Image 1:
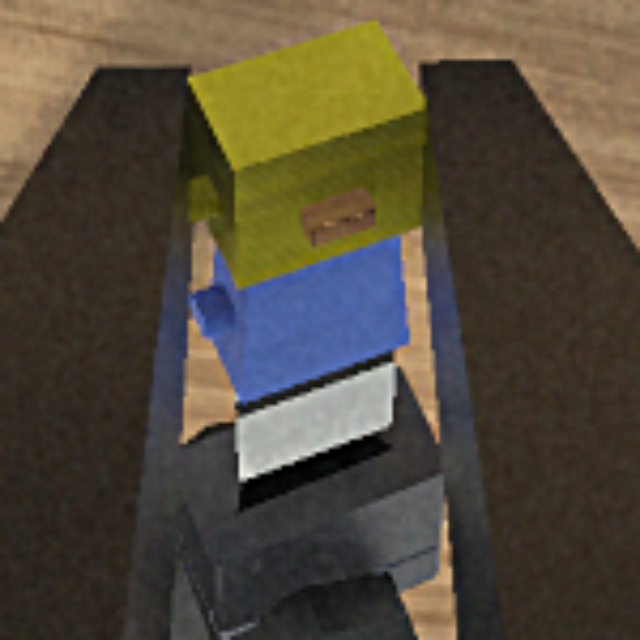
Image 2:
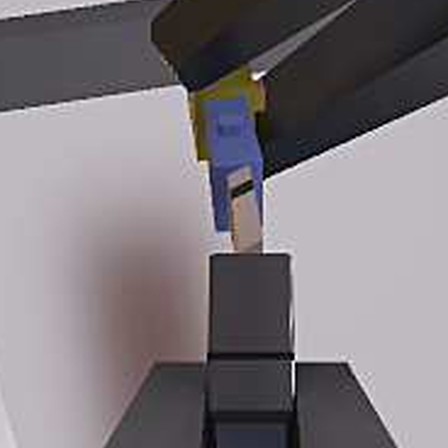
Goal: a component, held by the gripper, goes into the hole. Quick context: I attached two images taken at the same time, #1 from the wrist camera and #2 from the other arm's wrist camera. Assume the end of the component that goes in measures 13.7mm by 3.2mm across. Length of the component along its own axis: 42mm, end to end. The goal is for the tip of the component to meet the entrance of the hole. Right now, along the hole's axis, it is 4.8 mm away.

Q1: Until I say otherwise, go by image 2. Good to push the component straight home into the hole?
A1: No. Swing the component's rear end 8.2 deg right and 3.7 deg toward the camera, pivoting on its tip. Then guide it straight in.

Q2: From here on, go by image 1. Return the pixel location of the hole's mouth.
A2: (308, 461)

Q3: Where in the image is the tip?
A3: (309, 438)

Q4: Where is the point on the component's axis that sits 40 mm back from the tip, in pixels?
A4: (307, 114)

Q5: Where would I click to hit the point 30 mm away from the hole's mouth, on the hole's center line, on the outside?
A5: (305, 289)

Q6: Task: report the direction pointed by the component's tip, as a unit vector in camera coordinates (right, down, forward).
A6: [0.00, 0.77, 0.63]

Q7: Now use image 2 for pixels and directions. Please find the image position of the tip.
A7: (252, 271)

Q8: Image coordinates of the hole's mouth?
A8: (250, 300)

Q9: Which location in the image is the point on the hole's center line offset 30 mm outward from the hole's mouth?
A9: (250, 135)

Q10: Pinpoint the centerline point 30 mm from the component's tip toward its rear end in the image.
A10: (224, 121)

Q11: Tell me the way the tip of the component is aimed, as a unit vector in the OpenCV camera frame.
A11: [0.14, 0.72, -0.68]

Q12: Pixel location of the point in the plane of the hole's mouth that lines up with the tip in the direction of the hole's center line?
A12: (252, 300)

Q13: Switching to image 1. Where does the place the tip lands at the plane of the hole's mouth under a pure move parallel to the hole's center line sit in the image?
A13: (309, 463)
